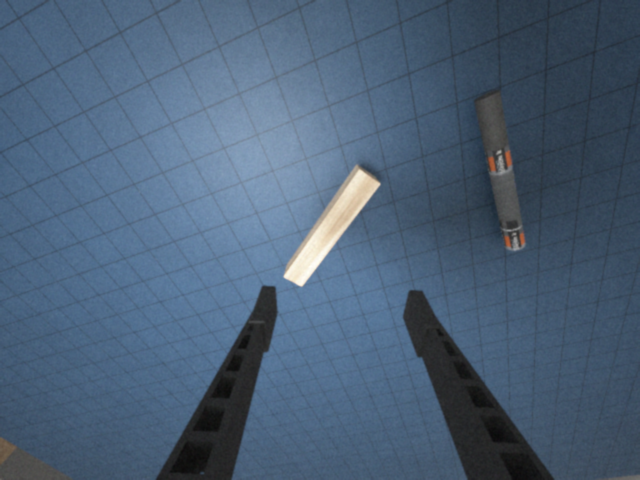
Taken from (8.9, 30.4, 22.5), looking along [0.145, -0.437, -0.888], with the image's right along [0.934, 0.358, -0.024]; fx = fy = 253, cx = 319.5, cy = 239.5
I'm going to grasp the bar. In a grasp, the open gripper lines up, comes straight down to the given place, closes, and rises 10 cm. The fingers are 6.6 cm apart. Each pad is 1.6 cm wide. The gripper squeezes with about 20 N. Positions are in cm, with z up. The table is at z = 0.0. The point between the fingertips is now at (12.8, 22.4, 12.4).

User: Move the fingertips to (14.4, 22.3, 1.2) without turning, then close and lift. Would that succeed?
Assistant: No

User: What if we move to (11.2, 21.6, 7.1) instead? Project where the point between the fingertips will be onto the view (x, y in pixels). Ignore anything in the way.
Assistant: (311, 252)

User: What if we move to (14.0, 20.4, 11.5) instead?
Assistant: (343, 321)
